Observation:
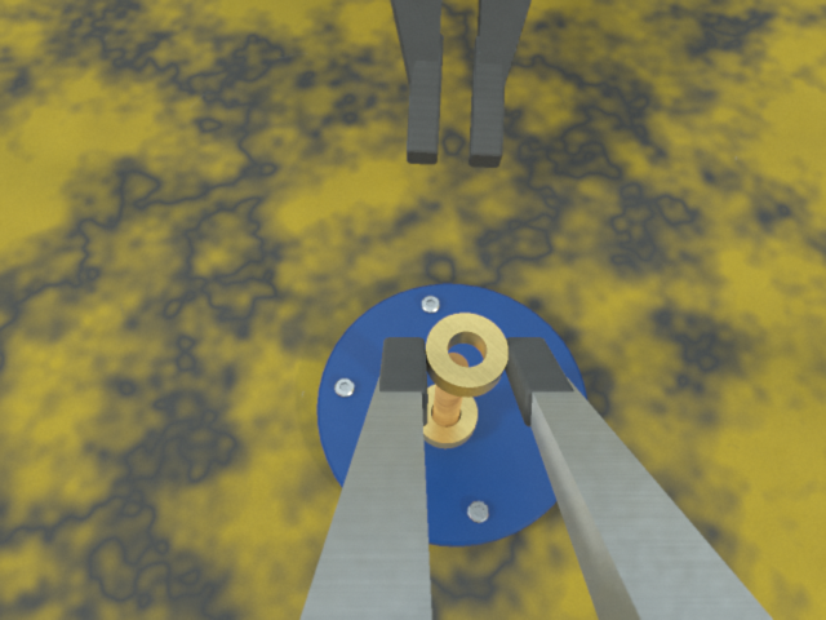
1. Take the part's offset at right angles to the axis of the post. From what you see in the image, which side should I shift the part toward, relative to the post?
The left

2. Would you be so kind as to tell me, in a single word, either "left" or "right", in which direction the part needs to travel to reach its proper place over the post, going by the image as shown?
left

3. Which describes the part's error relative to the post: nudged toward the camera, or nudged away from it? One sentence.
It's nudged toward the camera.
